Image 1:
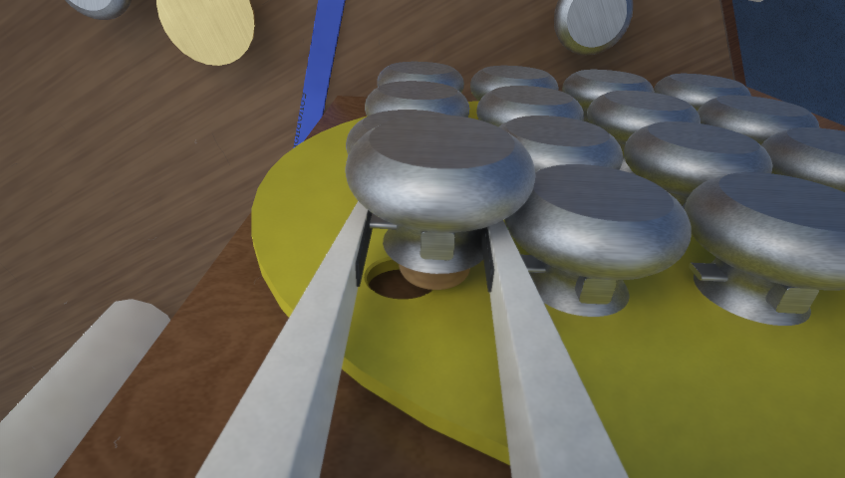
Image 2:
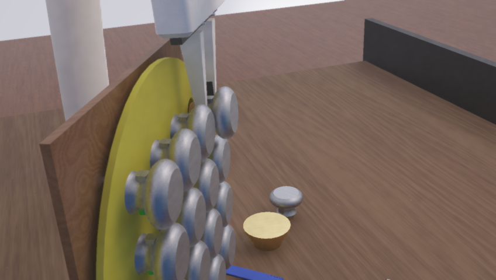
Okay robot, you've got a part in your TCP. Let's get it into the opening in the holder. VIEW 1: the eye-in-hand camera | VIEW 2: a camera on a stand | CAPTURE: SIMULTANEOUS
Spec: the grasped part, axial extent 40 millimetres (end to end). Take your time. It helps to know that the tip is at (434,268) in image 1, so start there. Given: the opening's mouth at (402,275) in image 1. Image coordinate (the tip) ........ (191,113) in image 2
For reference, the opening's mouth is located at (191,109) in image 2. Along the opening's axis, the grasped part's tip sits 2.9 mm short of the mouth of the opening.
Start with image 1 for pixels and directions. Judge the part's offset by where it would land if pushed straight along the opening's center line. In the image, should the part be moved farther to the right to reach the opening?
No
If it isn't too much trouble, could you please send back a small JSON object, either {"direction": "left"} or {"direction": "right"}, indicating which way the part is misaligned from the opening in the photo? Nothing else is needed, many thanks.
{"direction": "right"}
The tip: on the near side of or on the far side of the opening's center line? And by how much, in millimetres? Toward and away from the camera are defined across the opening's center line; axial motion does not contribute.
0 mm
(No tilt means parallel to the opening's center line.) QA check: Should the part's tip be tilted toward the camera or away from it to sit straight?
The tip should be tilted 3° toward the camera.
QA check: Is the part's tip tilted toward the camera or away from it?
The tip is tilted 3° away from the camera.
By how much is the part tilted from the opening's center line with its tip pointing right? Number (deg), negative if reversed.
0
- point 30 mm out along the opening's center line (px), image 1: (404,181)
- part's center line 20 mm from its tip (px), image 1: (437,208)
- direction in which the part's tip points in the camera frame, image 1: [-0.03, 0.83, 0.56]
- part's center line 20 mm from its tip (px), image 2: (213,113)
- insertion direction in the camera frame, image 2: [-0.98, -0.03, 0.17]
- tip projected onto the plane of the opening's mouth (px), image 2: (188,113)
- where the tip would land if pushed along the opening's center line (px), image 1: (433,276)
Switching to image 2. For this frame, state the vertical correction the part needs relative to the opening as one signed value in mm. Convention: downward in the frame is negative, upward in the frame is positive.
+4 mm
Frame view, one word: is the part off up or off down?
down
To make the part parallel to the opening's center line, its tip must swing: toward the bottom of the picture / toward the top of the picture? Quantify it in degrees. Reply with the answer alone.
up, 3°
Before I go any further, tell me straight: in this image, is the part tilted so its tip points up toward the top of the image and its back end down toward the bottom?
No
